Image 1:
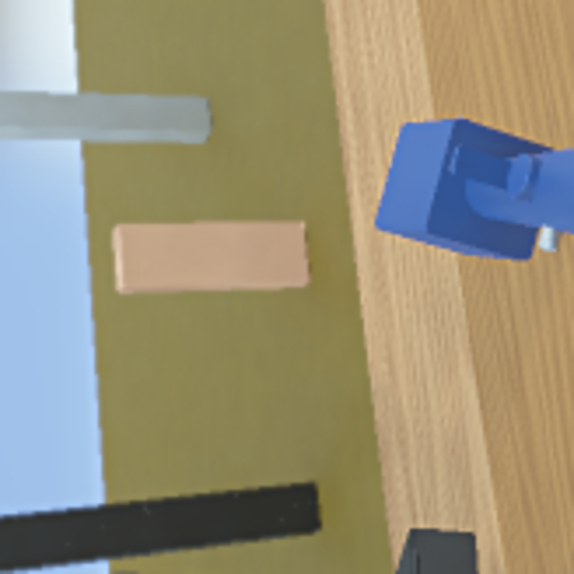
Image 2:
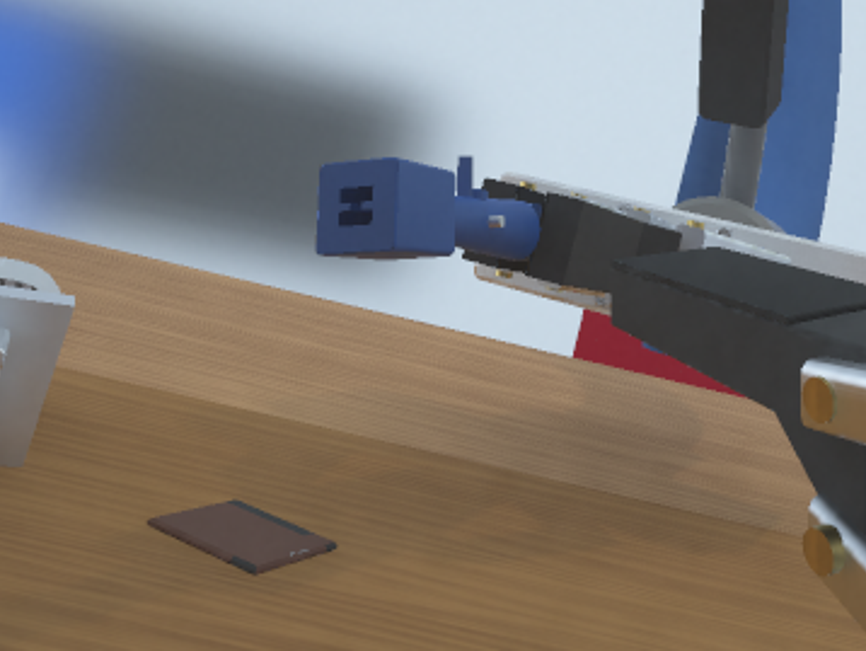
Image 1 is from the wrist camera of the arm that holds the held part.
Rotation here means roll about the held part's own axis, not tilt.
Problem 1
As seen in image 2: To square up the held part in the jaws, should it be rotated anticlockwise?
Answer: No
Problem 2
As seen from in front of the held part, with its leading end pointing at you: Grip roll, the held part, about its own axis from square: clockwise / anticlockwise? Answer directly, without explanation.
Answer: Anticlockwise
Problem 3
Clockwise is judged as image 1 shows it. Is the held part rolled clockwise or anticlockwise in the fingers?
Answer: Clockwise
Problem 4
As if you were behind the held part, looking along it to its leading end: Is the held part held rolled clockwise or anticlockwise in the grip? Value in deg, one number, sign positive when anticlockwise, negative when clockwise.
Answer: -16
